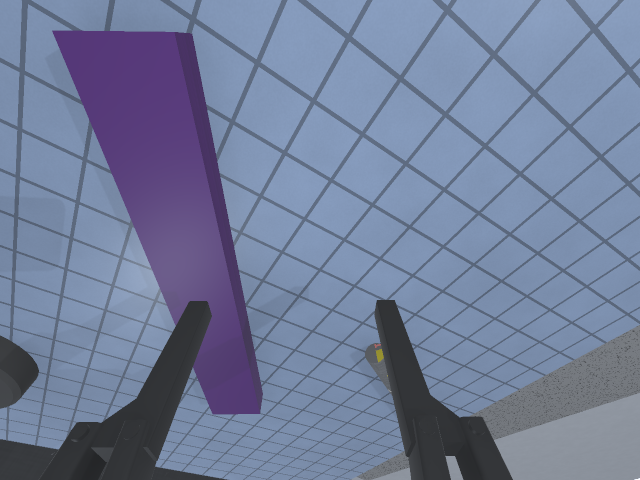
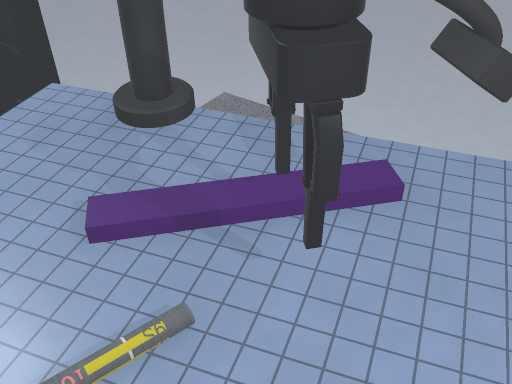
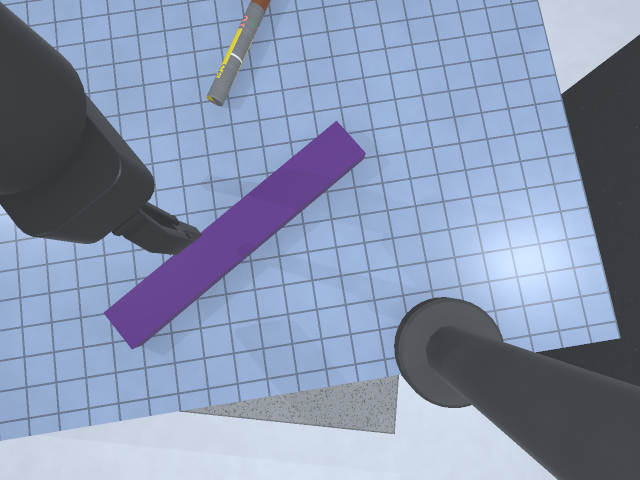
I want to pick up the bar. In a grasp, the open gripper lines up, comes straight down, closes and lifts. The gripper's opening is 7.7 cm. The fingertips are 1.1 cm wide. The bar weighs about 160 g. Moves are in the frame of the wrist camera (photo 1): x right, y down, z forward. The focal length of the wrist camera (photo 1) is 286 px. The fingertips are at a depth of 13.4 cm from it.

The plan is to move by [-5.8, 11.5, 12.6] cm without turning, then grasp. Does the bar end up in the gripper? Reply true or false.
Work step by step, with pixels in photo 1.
Open fingertips: [199, 402] and [284, 401]
Their height above the table: 0.2 cm
Way in: clear.
Between the pads: nothing. They close 0.4 cm to the side of it.
Answer: false

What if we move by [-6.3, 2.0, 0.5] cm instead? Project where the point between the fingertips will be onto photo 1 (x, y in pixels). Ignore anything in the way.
[163, 347]

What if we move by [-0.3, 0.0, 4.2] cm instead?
[294, 292]
